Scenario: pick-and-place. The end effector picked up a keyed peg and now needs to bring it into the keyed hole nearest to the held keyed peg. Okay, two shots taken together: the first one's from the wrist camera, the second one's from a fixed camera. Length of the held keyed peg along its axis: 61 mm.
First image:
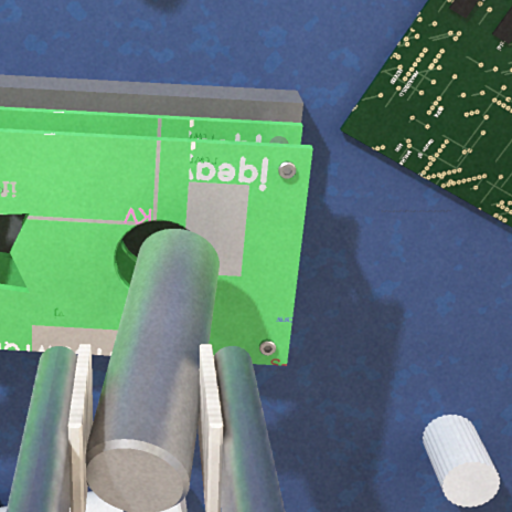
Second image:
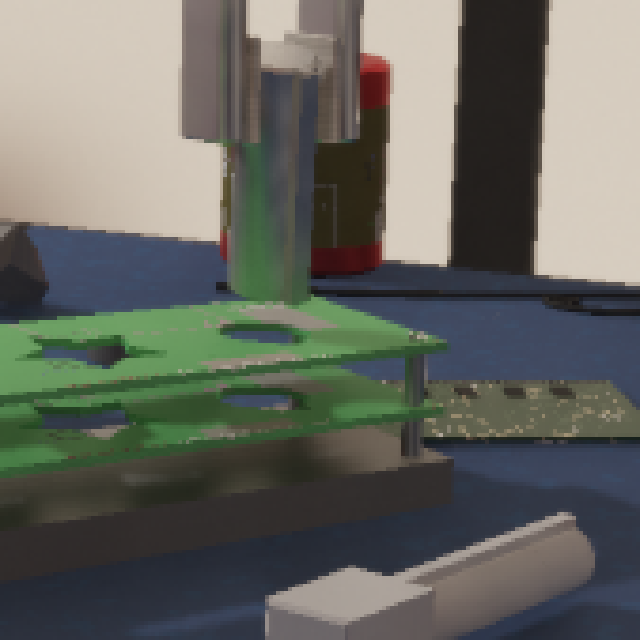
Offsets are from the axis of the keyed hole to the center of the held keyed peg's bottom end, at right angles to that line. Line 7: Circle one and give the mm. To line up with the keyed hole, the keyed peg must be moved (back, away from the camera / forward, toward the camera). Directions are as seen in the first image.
Back, away from the camera, 6 mm
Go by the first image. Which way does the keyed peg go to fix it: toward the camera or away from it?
Away from the camera, 6 mm.
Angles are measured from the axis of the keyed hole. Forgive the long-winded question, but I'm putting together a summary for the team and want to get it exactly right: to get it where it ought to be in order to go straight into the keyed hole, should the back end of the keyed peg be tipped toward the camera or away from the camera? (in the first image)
Toward
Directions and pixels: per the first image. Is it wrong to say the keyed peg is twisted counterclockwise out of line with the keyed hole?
No
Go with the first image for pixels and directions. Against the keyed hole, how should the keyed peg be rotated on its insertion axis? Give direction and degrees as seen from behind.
Clockwise 3°
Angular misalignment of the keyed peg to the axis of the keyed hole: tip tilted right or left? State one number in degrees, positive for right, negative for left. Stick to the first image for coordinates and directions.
8
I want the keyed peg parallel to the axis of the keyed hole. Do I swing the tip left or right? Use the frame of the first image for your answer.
Left
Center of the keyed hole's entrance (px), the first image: (159,261)
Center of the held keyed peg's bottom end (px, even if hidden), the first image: (179,259)
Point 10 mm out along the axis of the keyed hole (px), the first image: (158,281)
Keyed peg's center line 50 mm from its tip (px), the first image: (144,432)
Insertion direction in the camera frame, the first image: [0.03, -0.33, 0.94]
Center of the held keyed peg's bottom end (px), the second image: (267,288)
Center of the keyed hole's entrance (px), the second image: (264,331)
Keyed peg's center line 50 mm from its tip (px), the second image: (276,96)
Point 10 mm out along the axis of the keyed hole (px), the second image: (265,291)
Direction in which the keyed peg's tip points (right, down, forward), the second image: [-0.13, 0.88, 0.46]
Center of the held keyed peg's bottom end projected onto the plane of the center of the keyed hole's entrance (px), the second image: (266,324)
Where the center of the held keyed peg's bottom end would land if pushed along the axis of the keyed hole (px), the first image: (179,241)
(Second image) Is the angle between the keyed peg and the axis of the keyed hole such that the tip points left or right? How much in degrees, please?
Left, 1°
